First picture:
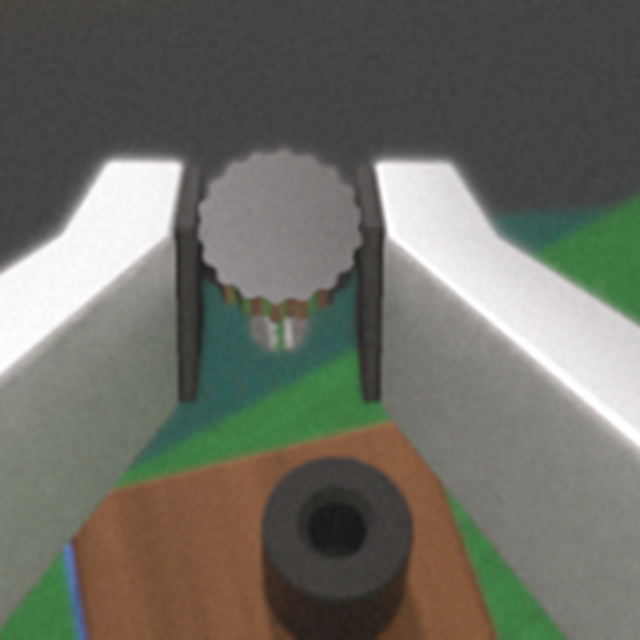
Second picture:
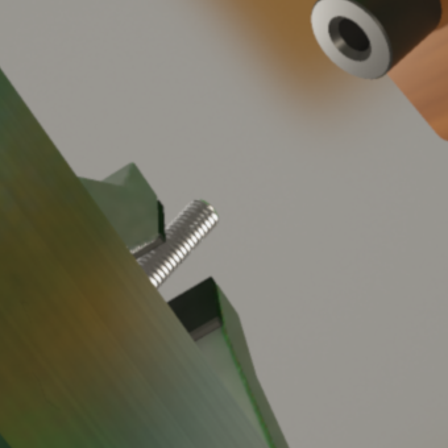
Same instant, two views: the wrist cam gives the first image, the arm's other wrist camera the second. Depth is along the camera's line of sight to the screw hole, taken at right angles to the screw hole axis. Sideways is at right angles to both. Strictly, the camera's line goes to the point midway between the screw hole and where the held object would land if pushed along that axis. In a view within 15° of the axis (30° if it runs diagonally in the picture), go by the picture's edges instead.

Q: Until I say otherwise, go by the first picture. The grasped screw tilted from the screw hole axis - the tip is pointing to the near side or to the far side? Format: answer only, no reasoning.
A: Far side
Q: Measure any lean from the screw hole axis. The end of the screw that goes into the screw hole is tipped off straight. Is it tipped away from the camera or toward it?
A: away
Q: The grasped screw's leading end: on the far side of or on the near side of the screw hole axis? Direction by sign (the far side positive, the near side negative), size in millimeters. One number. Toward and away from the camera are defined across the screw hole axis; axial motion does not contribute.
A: 1.1
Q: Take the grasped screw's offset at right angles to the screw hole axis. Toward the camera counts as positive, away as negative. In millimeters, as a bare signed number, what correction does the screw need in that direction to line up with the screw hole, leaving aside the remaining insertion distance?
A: 1.1
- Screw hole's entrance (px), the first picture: (337, 524)
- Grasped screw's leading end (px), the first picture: (279, 324)
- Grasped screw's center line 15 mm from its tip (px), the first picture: (279, 265)
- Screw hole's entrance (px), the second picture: (349, 39)
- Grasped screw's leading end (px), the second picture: (205, 211)
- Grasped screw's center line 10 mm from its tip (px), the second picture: (169, 250)
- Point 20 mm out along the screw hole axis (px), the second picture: (275, 102)
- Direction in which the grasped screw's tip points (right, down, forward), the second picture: [0.62, -0.57, 0.54]
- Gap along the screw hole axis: 41.9 mm
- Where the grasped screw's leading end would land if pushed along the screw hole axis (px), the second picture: (363, 71)
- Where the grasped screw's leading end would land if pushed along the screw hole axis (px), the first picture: (278, 513)
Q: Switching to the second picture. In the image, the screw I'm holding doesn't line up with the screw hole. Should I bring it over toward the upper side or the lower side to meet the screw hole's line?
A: upper
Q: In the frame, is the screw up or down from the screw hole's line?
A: It's down from the line in the frame.
